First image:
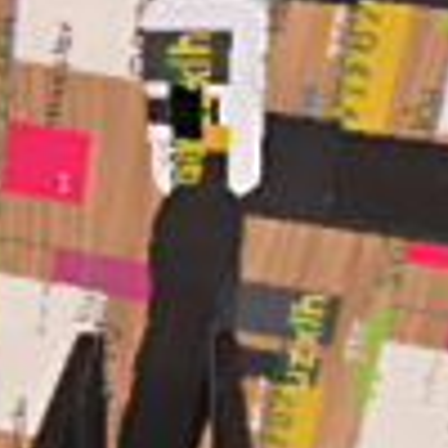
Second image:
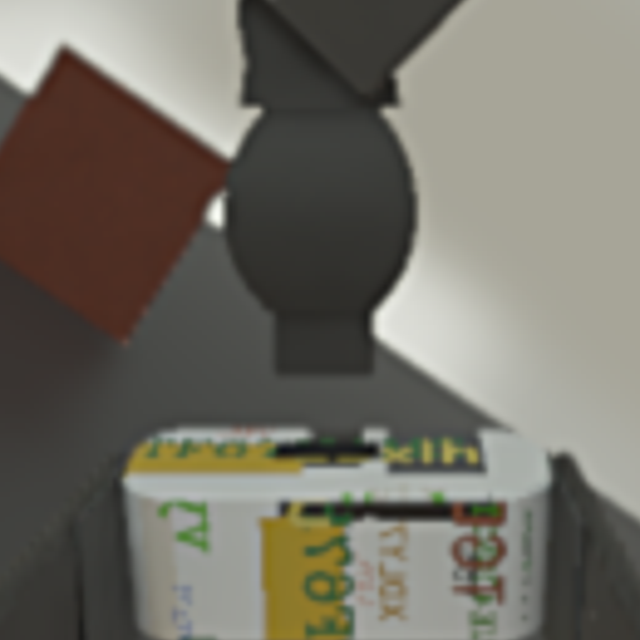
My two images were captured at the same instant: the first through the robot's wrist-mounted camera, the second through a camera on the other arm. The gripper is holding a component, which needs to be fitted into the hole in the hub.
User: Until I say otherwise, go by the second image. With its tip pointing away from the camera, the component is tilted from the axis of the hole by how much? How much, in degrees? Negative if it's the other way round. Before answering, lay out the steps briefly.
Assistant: If it were straight, the component would be seen about 69° from end-on
It's seen about 77° from end-on
Its rear end leans 77 - 69 = 8° farther from the camera, so its tip points closer to the camera
=> -8
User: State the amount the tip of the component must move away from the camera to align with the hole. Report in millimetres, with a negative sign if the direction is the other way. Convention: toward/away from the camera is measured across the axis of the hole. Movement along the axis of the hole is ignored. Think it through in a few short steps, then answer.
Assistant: The second image: tip at x=325, y=372, hole at x=328, y=450
The first image: tip at x=217, y=171, hole at x=187, y=113
Let g be the gap along the axis, d the offset away from the second image's camera, and s the offset to the right in the second image
s ≈ -0.1 mm
In the second image it looks 8.4 mm out along the axis: 0.91 g + 0.41 d = 8.4
In the first image it looks 5.0 mm across the axis (right is positive): -0.99 d - 0.12 s = 5.0
Solving: g = 11.5 mm, d = -5.0 mm
=> 5.0
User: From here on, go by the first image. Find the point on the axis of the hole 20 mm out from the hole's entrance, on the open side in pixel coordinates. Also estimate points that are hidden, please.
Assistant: x=181, y=218
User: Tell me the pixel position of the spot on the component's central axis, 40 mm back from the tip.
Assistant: x=167, y=414
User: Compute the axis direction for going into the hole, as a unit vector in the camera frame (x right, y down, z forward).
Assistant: [0.05, -0.82, 0.57]
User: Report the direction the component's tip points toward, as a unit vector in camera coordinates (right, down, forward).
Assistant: [0.18, -0.81, 0.56]
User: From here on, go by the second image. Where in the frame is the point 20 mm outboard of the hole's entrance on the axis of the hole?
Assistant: x=325, y=284
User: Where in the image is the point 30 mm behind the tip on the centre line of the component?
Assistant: x=322, y=89
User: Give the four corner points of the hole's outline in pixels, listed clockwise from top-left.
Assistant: x=277, y=441, x=381, y=441, x=381, y=459, x=273, y=459
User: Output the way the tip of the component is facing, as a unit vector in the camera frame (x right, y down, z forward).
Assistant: [0.00, 0.98, 0.20]
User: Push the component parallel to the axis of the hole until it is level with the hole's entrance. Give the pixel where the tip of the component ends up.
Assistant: x=327, y=468
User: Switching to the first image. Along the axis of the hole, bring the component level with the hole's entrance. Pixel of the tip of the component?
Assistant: x=219, y=113
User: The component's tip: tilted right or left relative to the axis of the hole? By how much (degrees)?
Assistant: right, 8°
